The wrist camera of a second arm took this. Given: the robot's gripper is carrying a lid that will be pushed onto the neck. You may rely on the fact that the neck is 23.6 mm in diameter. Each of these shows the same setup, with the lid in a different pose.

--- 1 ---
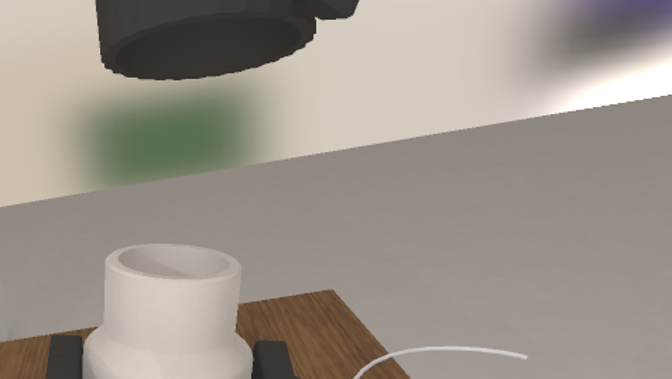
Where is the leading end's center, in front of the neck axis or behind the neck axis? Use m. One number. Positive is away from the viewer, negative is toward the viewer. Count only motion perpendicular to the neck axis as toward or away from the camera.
-0.0141
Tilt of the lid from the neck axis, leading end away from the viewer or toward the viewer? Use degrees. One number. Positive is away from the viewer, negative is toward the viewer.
-14
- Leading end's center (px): (206, 51)
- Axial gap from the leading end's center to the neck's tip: 0.0330 m

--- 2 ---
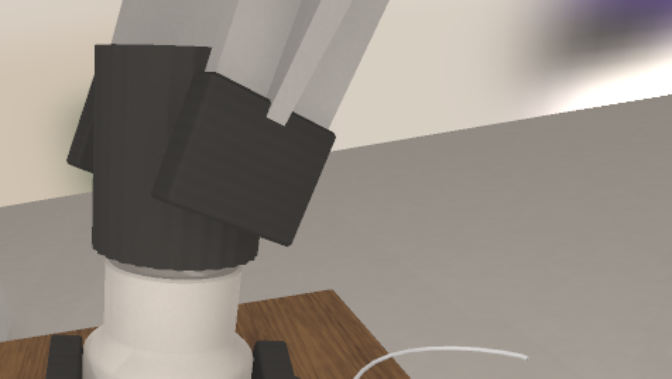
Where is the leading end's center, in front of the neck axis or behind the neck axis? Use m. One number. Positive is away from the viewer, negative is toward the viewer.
0.0000
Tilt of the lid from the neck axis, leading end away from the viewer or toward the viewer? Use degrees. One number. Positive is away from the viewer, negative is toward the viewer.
0
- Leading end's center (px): (174, 247)
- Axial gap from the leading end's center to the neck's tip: 0.0023 m

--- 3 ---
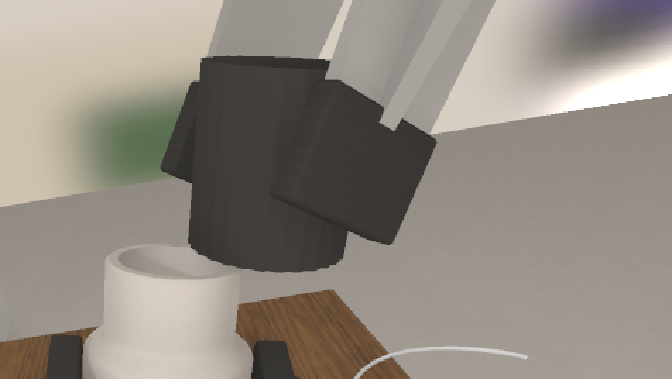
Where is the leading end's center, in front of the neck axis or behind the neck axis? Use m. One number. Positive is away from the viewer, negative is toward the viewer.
0.0106
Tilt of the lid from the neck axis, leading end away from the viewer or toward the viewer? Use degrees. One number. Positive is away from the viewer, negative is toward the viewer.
4
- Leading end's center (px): (264, 245)
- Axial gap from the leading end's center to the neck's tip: 0.0012 m

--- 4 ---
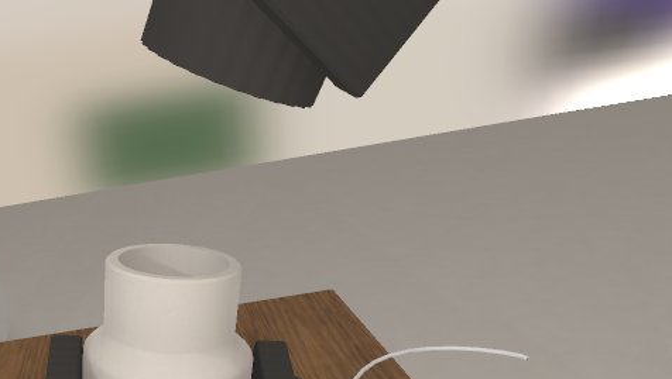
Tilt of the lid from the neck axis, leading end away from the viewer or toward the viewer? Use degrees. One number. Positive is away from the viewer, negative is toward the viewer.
9
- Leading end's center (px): (227, 71)
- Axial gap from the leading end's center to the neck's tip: 0.0306 m

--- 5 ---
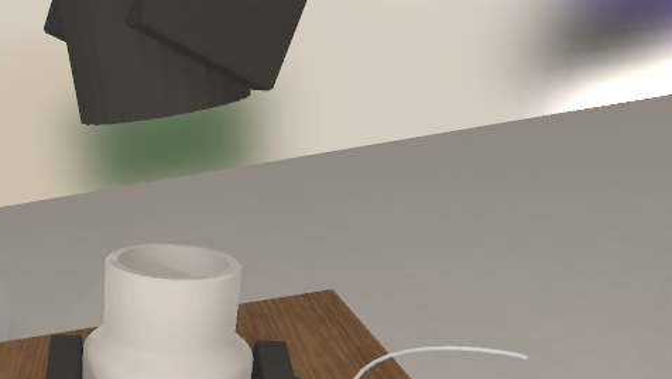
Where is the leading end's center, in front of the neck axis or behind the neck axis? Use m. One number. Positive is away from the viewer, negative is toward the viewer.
0.0053
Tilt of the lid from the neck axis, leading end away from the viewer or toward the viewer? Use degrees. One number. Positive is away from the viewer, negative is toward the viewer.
3
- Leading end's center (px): (164, 108)
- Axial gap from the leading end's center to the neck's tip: 0.0246 m

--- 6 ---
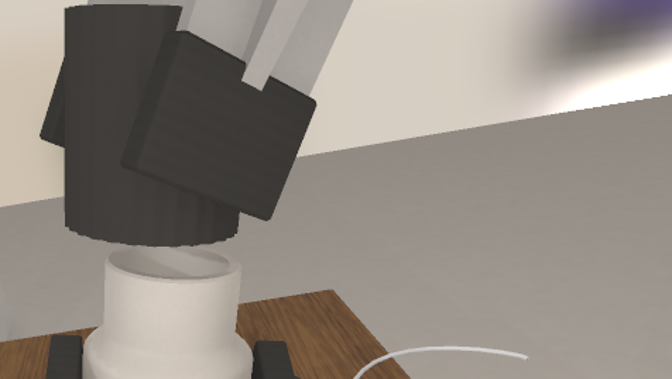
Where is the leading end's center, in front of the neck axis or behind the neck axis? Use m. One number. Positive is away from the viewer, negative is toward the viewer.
-0.0036
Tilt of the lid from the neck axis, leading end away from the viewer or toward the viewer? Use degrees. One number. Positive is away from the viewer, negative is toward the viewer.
0
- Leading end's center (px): (151, 225)
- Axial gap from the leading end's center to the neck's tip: 0.0068 m

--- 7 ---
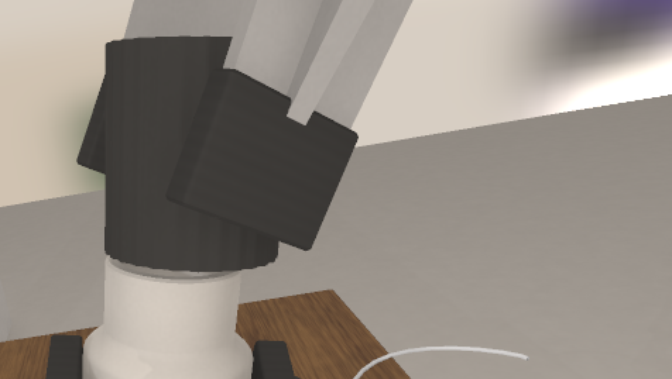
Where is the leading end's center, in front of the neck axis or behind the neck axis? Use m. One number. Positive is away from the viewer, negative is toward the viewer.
-0.0041
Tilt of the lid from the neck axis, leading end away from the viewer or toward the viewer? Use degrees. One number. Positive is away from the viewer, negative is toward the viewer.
-3
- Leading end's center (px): (190, 251)
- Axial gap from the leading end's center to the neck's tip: 0.0027 m

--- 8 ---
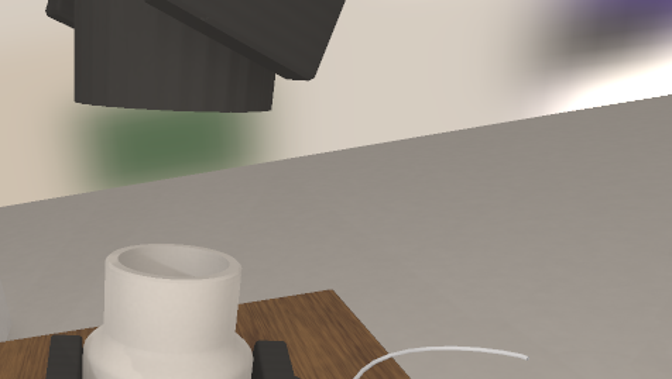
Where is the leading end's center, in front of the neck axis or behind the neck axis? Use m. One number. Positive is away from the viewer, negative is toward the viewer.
-0.0095
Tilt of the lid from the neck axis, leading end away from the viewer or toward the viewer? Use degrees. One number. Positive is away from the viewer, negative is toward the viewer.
0
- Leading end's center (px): (172, 105)
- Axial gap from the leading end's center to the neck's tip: 0.0257 m
